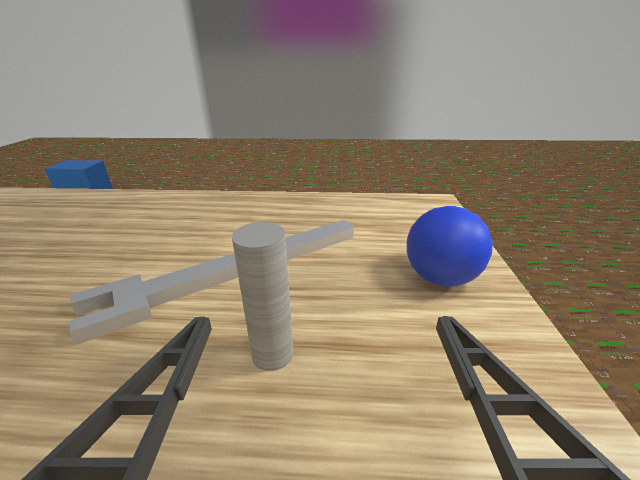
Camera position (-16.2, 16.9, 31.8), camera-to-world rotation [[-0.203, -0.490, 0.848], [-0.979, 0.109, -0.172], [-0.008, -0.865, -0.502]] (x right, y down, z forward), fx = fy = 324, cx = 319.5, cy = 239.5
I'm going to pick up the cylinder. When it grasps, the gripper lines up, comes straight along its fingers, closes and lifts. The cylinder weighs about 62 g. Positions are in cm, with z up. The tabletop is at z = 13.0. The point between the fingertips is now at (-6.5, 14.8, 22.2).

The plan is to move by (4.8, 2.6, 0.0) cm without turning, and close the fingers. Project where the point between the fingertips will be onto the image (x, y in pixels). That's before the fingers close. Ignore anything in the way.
(255, 265)

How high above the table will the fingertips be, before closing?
9.1 cm

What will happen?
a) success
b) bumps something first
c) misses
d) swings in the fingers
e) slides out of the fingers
c
